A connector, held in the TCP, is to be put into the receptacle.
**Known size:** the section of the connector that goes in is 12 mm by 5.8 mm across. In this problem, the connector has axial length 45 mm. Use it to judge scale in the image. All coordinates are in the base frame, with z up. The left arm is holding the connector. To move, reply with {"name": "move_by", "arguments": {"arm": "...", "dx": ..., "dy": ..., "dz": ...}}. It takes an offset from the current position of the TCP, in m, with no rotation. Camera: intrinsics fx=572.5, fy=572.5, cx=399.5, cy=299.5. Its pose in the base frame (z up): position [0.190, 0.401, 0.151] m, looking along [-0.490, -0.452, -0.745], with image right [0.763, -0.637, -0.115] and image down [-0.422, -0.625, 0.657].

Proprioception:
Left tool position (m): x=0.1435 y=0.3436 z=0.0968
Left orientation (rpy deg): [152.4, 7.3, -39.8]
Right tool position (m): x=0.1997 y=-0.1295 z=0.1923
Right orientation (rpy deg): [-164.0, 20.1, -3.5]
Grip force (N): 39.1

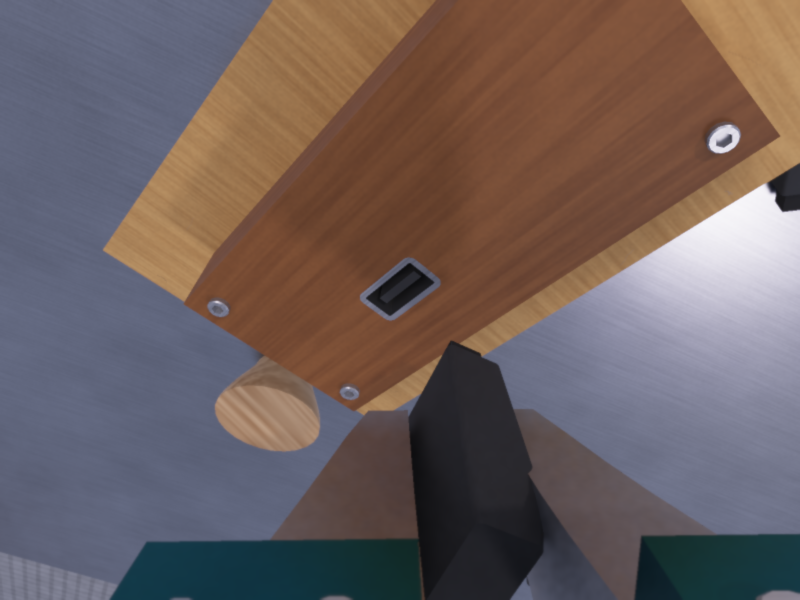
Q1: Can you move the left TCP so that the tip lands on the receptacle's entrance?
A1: {"name": "move_by", "arguments": {"arm": "left", "dx": -0.0036, "dy": 0.0120, "dz": -0.0134}}
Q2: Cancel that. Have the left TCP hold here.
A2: {"name": "move_by", "arguments": {"arm": "left", "dx": 0.0000, "dy": 0.0000, "dz": 0.0000}}
